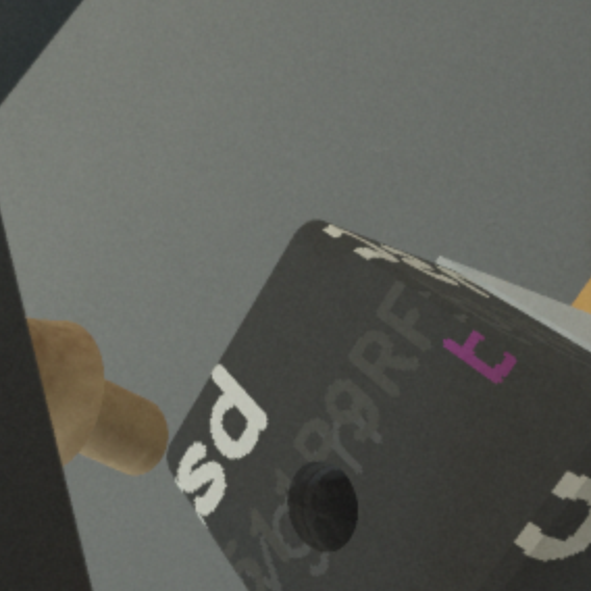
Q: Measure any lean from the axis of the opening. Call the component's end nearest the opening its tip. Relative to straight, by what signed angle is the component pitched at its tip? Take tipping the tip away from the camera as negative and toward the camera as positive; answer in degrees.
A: -10°
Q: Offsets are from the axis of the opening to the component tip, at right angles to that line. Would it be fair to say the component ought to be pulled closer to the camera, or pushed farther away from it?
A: pulled
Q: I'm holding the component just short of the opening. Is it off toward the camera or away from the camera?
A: It's off away from the camera.
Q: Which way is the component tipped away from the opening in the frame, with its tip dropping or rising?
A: dropping
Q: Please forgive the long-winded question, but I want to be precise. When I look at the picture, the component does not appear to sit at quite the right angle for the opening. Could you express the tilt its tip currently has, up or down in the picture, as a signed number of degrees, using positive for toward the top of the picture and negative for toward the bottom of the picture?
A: -6°
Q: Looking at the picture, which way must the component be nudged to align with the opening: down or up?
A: Down
